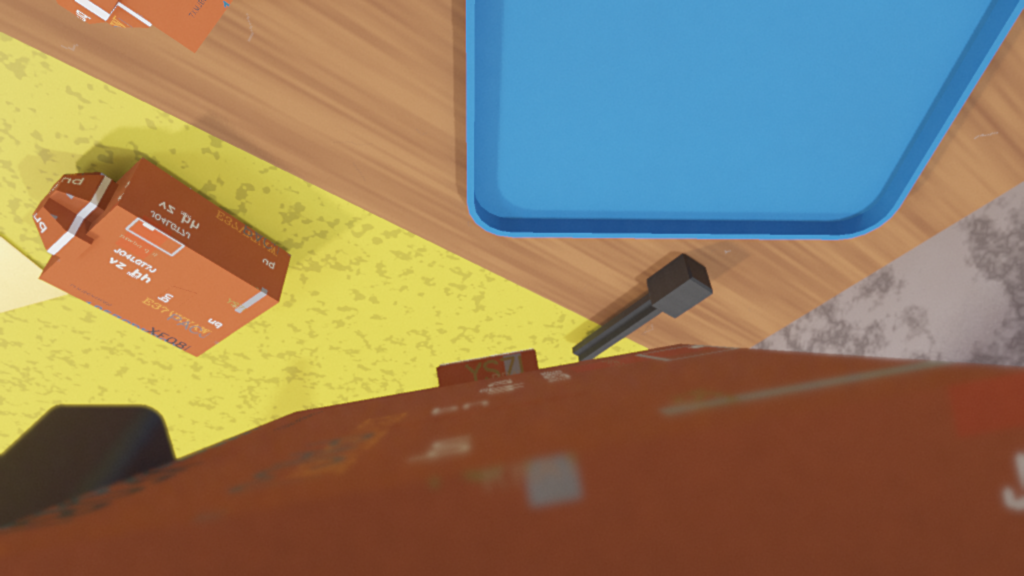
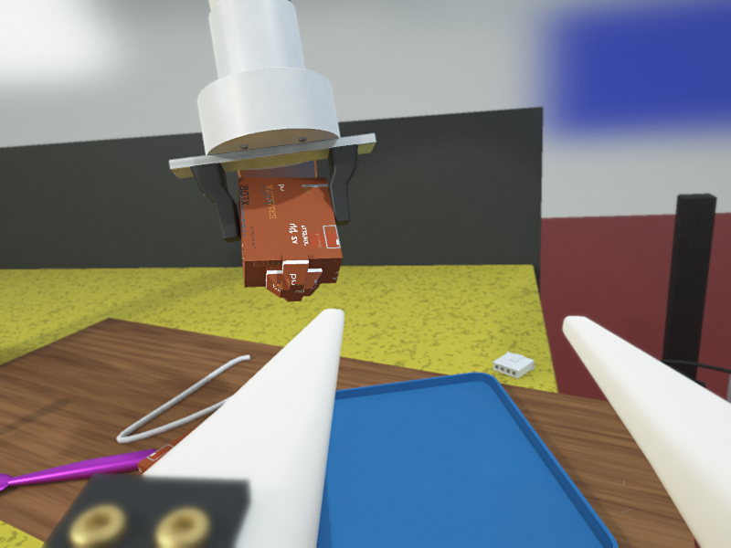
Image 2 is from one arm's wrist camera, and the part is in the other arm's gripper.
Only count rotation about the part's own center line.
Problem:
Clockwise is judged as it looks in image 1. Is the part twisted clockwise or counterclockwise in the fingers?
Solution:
Counterclockwise
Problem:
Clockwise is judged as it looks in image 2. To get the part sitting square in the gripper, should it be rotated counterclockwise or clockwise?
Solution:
Counterclockwise
